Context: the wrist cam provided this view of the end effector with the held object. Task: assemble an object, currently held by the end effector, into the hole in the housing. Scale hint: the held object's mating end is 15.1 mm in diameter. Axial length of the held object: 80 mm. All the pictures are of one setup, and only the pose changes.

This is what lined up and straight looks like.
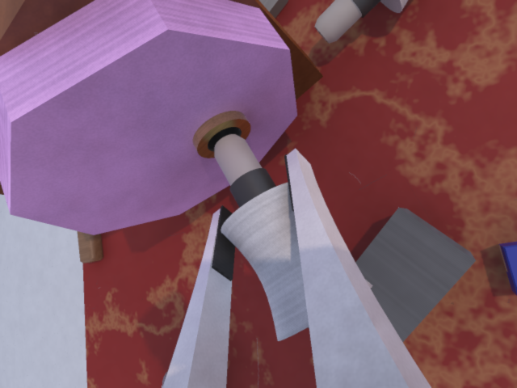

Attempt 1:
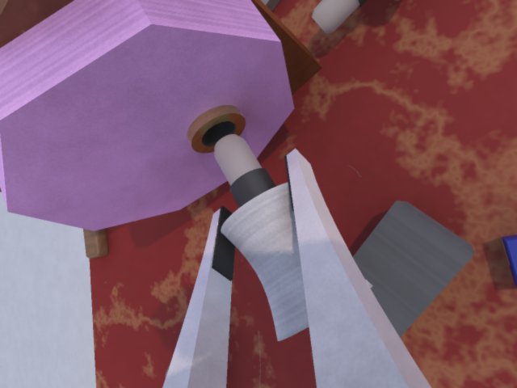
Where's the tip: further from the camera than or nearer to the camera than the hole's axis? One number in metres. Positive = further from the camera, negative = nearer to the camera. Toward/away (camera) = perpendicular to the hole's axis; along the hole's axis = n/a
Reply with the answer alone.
0.0017
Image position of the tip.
(226,142)
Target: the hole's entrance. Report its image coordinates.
(219,134)
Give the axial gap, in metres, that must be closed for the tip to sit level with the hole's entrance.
0.0045 m

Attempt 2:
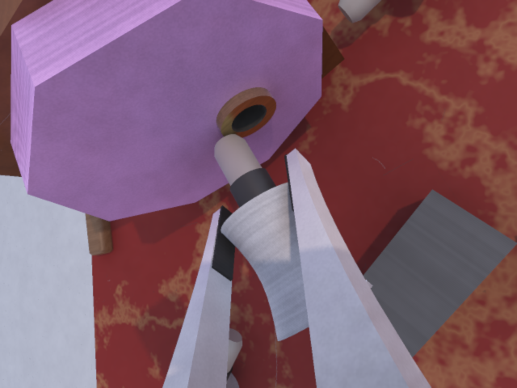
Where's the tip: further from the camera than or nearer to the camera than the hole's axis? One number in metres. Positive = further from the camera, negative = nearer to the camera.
0.0061
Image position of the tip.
(226,142)
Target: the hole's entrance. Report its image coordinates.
(249,118)
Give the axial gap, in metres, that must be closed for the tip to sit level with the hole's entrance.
0.0008 m

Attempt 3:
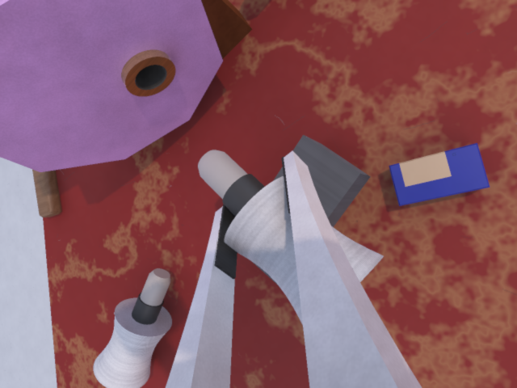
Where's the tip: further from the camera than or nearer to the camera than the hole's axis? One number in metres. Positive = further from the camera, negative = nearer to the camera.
-0.0043
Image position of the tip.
(208,160)
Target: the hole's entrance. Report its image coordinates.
(151,77)
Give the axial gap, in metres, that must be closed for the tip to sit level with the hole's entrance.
0.0549 m

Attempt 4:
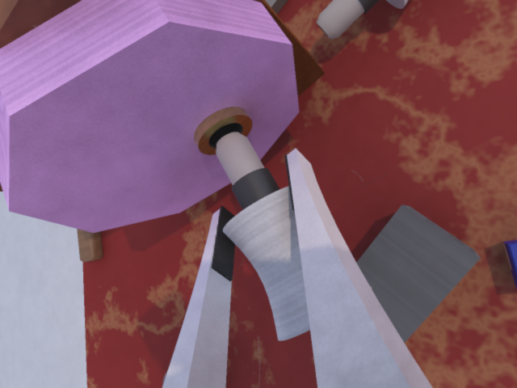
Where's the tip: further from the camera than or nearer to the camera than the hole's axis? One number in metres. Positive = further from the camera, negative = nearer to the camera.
0.0000
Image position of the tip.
(228,140)
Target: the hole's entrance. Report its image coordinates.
(226,136)
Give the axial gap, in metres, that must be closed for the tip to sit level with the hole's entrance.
0.0024 m

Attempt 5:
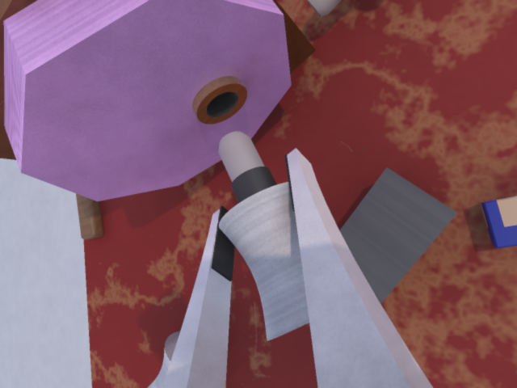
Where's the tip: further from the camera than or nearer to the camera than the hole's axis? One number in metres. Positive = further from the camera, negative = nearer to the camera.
-0.0030
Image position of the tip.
(231,139)
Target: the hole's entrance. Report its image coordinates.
(222,105)
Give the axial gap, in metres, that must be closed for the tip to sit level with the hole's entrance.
0.0189 m
